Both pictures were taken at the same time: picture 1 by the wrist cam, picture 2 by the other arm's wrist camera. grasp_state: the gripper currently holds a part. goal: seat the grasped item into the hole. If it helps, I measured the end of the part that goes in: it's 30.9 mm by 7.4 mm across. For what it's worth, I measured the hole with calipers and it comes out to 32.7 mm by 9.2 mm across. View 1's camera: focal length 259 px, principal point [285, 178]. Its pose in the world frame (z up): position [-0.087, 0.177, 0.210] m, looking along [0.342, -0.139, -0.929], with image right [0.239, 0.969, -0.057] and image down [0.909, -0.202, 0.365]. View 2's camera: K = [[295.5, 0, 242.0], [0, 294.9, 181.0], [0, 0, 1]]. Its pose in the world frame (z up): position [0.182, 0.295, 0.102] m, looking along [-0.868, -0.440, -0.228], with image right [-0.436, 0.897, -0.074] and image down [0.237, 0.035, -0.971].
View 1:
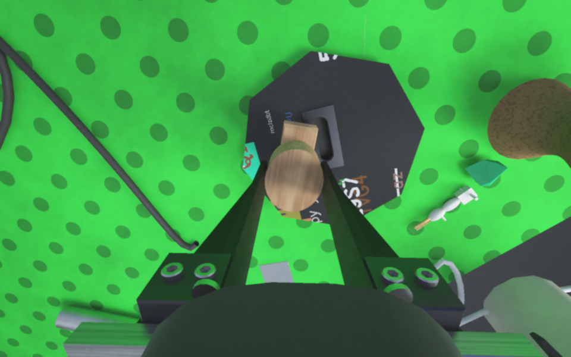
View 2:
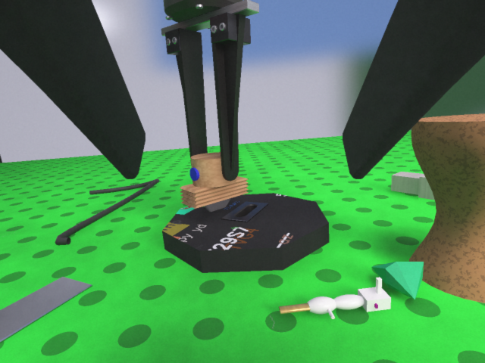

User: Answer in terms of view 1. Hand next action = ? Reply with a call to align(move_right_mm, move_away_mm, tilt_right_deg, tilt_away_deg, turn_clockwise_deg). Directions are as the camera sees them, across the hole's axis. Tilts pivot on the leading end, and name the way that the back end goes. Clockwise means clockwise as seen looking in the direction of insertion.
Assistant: align(23.8, -11.3, -2, 0, -23)
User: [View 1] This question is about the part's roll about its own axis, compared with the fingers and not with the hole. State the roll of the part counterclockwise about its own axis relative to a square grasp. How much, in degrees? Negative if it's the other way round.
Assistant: -8
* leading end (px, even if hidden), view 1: [293, 158]
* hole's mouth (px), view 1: [323, 140]
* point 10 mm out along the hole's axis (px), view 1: [324, 143]
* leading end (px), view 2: [216, 208]
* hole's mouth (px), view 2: [246, 210]
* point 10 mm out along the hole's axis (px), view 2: [245, 199]
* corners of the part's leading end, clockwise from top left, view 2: [206, 211], [223, 205], [226, 206], [209, 212]
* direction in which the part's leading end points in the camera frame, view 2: [0.04, 0.97, 0.24]
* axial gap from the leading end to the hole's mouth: 2.0 mm
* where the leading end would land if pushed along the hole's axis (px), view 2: [217, 211]
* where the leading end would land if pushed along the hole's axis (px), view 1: [293, 157]
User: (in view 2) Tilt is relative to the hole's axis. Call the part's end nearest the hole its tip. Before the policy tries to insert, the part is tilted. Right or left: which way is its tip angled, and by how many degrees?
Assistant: Left, 2 degrees
